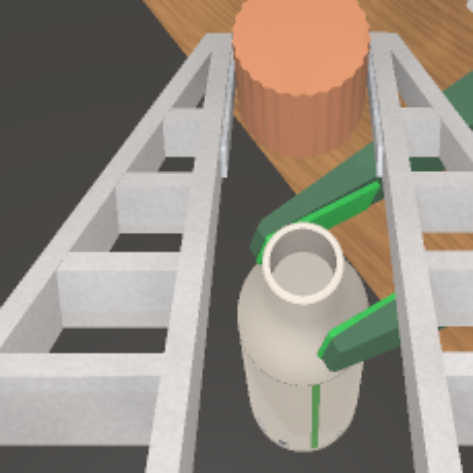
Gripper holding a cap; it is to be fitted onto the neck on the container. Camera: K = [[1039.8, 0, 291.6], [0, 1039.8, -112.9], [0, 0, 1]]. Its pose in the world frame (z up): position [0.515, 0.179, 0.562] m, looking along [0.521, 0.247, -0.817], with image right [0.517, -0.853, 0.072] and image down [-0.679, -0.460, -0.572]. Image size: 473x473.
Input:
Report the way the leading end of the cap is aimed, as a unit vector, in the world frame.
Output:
[-0.02, -0.11, -0.99]
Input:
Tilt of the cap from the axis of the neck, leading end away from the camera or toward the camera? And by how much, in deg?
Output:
0.0 degrees
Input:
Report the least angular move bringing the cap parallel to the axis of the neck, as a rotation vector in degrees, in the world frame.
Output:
[0, 0, 0]
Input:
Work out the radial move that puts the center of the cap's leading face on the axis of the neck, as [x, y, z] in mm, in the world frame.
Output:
[-5.7, -3.6, 0.5]
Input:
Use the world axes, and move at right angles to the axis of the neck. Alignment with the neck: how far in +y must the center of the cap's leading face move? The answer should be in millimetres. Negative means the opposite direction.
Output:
-3.6
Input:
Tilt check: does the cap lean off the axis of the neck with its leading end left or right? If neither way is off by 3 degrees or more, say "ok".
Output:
ok
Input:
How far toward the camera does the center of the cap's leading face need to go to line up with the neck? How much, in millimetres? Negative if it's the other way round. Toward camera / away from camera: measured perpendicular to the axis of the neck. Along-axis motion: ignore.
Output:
6.8
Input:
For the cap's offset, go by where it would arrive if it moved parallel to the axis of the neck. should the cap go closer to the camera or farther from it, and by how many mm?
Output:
closer to the camera, 6.8 mm
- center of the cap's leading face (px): [301, 99]
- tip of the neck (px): [303, 261]
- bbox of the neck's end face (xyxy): [262, 221, 344, 303]
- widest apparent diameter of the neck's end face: 82 px
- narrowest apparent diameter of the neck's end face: 82 px
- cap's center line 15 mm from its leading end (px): [301, 59]
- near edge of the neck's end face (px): [303, 303]
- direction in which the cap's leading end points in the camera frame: [0.01, 0.63, 0.77]
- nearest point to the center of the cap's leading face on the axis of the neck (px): [302, 132]
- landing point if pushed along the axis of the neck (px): [302, 233]
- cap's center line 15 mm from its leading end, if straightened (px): [301, 59]
